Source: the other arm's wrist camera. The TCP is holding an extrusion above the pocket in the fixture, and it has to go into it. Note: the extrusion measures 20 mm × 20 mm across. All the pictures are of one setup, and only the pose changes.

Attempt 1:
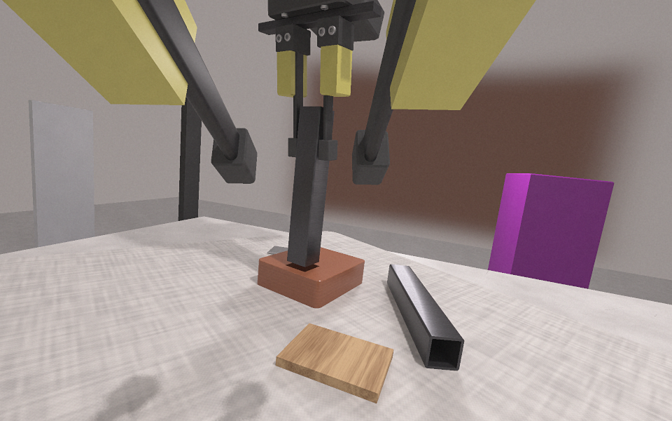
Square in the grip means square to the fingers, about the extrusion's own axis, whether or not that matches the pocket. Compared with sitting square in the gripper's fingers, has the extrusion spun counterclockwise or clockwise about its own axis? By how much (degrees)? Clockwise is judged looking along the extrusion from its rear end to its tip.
0°

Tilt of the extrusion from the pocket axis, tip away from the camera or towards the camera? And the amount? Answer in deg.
0°
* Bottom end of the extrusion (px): (303, 261)
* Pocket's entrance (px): (302, 265)
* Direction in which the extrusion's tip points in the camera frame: [-0.11, 0.98, 0.15]

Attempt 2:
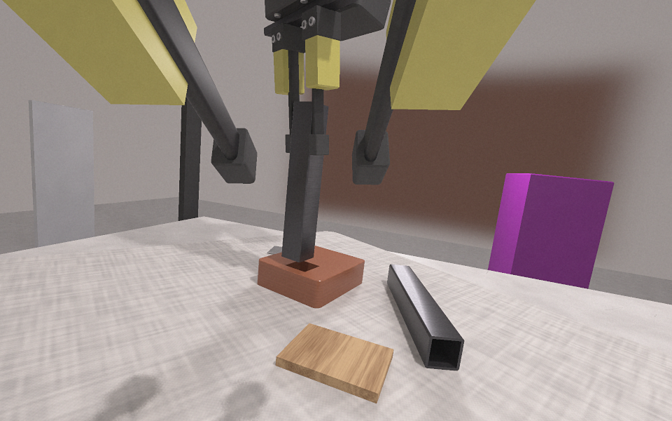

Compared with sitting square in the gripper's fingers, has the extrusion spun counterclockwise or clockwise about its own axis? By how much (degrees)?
Counterclockwise, 17°

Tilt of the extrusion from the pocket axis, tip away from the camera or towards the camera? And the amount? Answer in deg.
Away, 1°
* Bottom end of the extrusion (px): (297, 256)
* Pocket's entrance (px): (302, 265)
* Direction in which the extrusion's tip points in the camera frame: [-0.11, 0.98, 0.17]

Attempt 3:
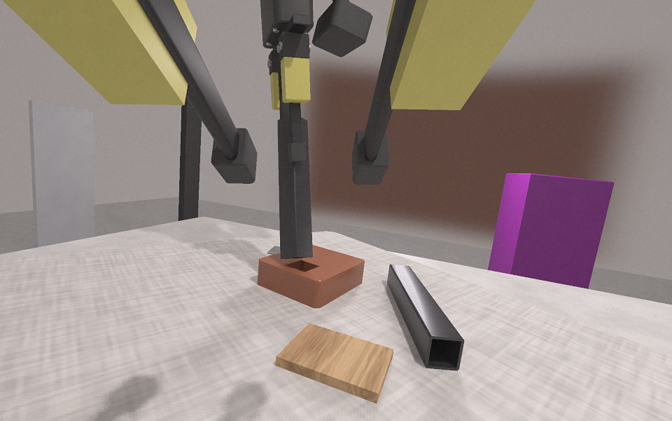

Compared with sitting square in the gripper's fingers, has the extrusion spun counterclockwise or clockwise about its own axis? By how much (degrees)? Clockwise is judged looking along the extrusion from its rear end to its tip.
Counterclockwise, 31°

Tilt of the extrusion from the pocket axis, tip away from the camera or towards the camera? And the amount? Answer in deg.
Towards, 20°
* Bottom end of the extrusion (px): (296, 258)
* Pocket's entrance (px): (302, 265)
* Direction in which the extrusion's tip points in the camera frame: [0.05, 0.98, -0.18]

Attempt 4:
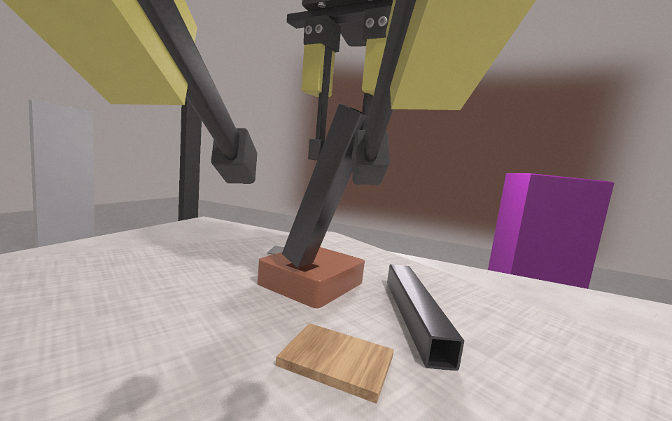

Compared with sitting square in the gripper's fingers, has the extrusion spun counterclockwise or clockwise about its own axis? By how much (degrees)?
Clockwise, 8°

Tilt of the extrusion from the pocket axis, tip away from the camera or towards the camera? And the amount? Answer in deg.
Away, 14°
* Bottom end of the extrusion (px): (297, 257)
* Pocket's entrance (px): (302, 265)
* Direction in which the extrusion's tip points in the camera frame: [-0.37, 0.86, 0.35]

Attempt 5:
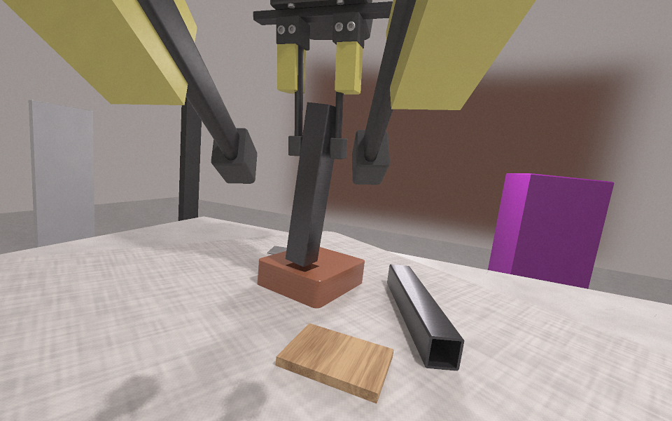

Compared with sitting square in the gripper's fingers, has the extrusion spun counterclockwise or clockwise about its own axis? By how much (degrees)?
Clockwise, 14°

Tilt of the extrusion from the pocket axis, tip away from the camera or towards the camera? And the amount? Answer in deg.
Away, 4°
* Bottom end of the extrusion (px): (301, 259)
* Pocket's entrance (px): (302, 265)
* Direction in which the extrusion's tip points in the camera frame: [-0.17, 0.96, 0.22]

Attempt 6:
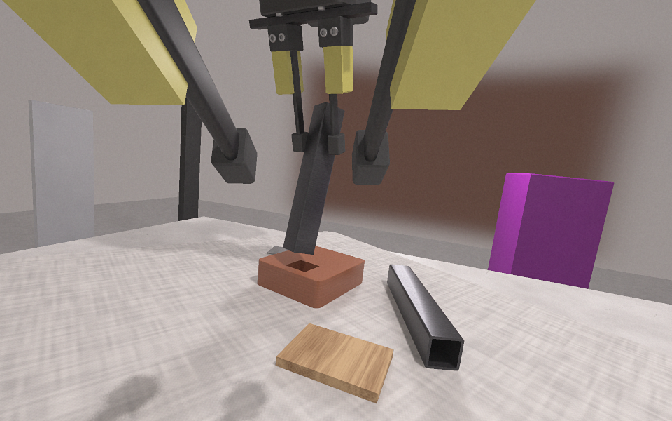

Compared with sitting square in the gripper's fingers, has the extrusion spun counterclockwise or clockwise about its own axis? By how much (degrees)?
Clockwise, 29°

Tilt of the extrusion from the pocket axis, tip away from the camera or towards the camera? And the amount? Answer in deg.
Towards, 10°
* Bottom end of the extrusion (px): (298, 251)
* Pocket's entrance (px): (302, 265)
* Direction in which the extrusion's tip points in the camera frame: [-0.21, 0.98, -0.03]
